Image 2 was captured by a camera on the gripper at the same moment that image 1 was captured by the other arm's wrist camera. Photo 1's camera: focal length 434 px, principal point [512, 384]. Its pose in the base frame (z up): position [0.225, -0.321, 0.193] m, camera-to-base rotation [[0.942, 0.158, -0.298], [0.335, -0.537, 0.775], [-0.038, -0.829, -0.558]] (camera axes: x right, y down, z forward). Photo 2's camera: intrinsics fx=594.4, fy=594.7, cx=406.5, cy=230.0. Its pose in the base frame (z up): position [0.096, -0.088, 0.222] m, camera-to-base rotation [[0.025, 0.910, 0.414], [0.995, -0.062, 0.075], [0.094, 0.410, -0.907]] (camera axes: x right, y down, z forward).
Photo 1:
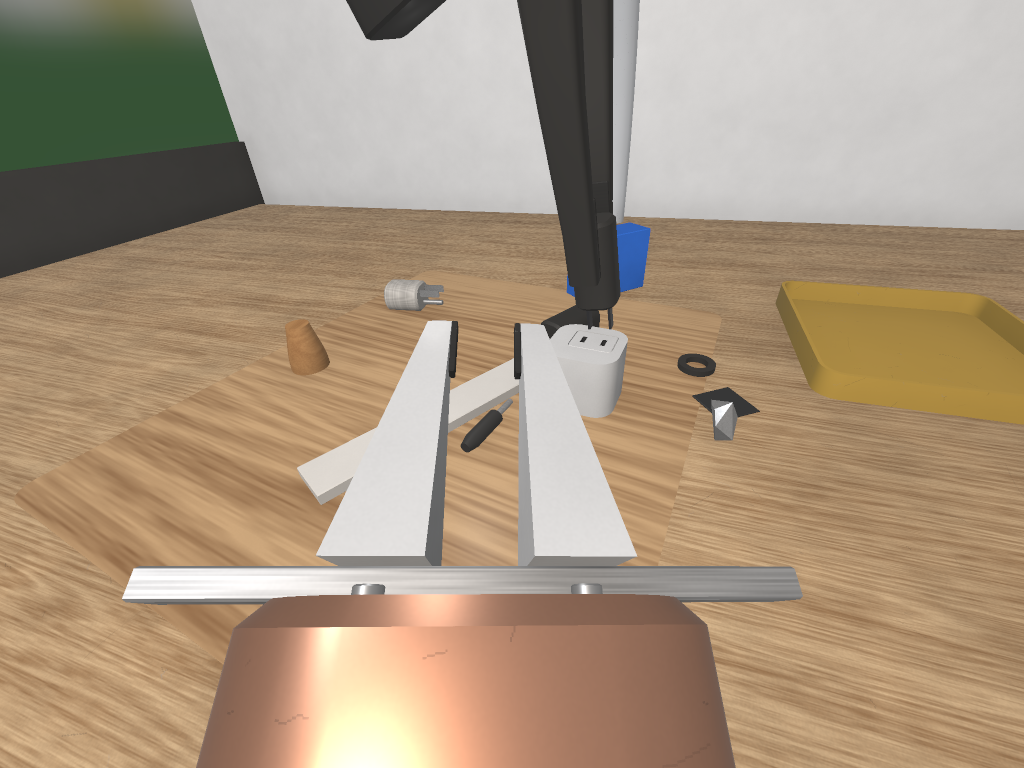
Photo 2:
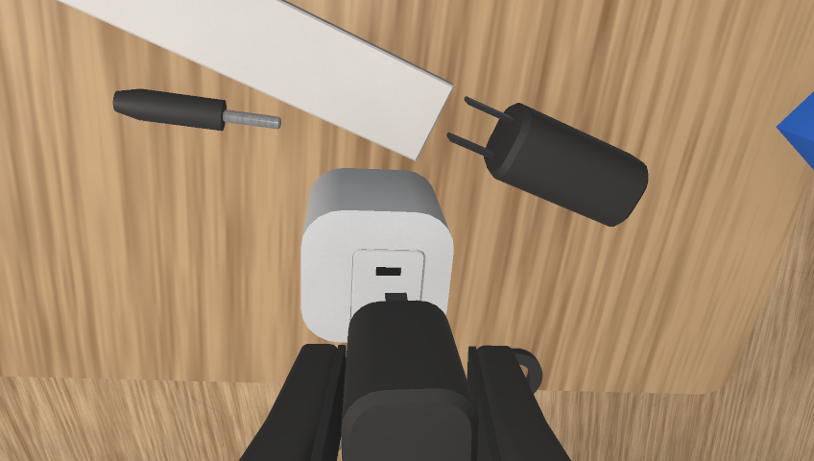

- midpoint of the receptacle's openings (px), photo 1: [593, 341]
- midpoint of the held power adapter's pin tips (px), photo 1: [600, 327]
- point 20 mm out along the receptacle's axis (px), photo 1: [595, 311]
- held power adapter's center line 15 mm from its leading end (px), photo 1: [598, 304]
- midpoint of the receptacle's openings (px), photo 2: [387, 289]
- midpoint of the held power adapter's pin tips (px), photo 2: [395, 314]
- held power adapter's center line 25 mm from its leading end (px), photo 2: [400, 354]
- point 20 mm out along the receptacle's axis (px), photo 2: [391, 325]
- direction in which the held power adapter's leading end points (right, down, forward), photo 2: [-0.06, -0.27, 0.96]
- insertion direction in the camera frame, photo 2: [-0.09, -0.41, 0.91]
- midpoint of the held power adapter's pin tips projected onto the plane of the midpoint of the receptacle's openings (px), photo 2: [393, 299]
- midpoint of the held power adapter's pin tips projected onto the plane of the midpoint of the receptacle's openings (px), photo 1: [599, 340]

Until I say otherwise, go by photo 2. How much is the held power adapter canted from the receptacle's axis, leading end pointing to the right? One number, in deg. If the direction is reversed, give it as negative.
+1

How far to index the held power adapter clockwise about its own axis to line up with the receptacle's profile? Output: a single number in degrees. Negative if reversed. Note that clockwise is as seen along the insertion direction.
+3

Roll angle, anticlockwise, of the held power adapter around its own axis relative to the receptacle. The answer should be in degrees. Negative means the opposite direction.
+3

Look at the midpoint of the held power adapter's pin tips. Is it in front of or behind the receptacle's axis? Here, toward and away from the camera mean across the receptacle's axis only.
behind

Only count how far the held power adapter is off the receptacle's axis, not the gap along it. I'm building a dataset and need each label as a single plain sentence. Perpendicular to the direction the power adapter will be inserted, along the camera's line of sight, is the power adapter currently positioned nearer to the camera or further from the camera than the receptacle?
It is positioned further from the camera.

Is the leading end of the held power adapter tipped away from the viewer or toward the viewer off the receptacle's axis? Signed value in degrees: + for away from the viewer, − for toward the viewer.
+9

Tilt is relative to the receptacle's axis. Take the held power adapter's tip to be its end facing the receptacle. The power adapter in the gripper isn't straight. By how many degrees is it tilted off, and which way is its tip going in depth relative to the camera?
9°, tip away from the camera

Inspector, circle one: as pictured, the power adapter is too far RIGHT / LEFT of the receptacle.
Right

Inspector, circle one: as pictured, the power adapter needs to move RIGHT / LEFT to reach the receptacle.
Left

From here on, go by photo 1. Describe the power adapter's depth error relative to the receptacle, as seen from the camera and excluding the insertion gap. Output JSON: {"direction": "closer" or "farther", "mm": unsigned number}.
{"direction": "farther", "mm": 1.3}

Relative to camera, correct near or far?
Near
